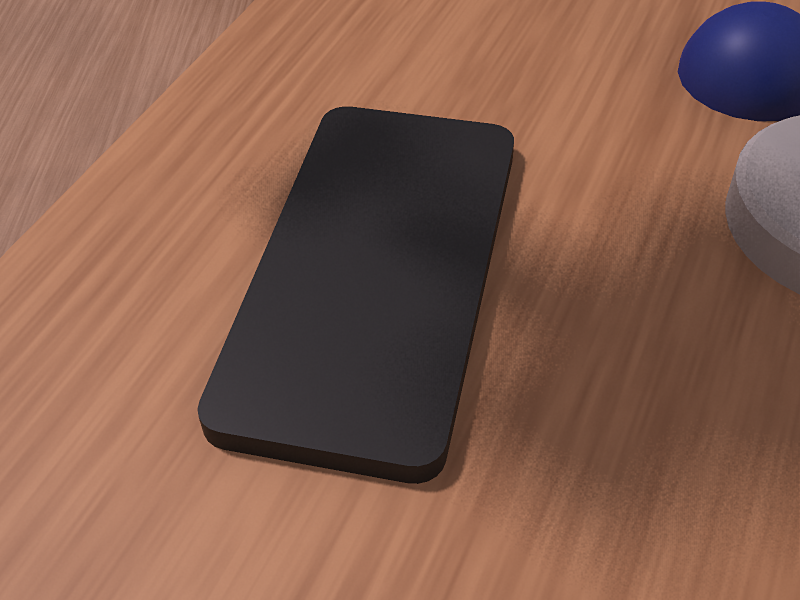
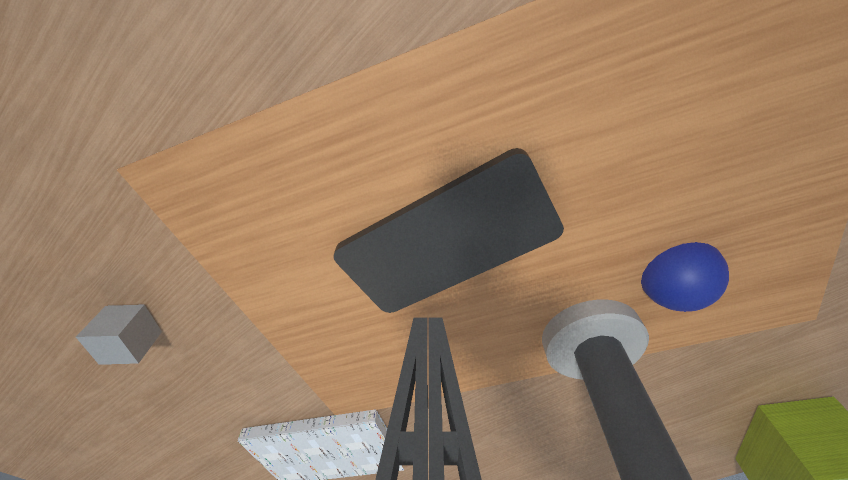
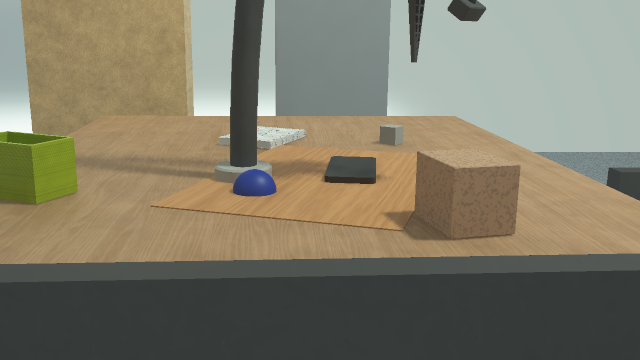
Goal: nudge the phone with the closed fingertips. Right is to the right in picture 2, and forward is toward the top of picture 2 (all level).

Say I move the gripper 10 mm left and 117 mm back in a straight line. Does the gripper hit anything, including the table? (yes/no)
no
